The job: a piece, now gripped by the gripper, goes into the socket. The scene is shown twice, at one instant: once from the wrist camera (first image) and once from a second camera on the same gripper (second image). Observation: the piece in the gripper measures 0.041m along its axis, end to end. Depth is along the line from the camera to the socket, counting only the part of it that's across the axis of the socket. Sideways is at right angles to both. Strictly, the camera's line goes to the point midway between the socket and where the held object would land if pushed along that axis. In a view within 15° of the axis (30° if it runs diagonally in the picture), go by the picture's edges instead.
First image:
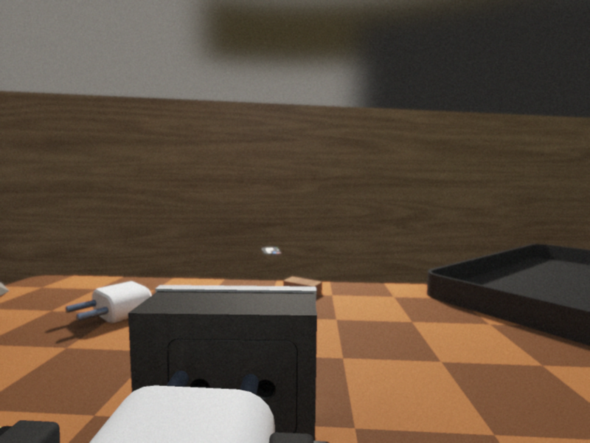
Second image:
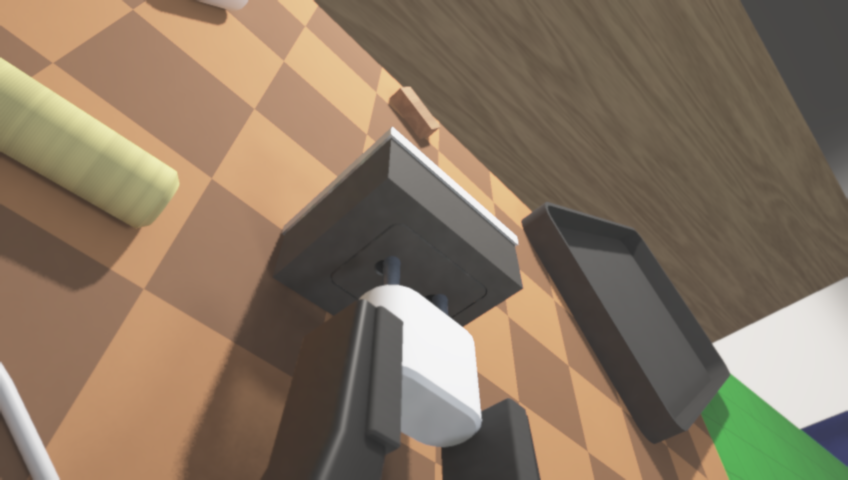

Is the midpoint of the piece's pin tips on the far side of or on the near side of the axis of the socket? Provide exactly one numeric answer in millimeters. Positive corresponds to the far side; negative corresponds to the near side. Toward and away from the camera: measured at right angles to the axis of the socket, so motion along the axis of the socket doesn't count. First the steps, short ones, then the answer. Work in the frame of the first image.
The first image: tip at (216, 378), socket at (232, 389)
The second image: tip at (416, 280), socket at (409, 285)
Let g be the gap along the axis, d the offset away from the first image's camera, and s the offset to the right in the first image
s ≈ -5.3 mm
In the first image it looks -1.2 mm out along the axis: 0.57 g + 0.82 d + 0.04 s = -1.2
In the second image it looks 1.9 mm across the axis (right is positive): -0.9 d + 0.44 s = 1.9
Solving: g = 5.0 mm, d = -4.7 mm
Answer: -4.7

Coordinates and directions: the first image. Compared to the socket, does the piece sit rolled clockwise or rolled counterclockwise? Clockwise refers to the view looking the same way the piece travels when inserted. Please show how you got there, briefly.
Across its tip, its midline runs from (173, 376) to (258, 380)
Matched to the socket, that would run from (173, 378) to (258, 379)
So it's rolled about 2° clockwise
Answer: clockwise
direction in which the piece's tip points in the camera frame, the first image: [0.01, -0.11, 0.99]
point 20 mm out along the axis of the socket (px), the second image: (408, 339)
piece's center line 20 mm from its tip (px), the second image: (416, 336)
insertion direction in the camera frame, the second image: [-0.01, -0.64, 0.77]
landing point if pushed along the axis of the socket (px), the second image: (416, 267)
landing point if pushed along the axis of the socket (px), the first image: (220, 368)
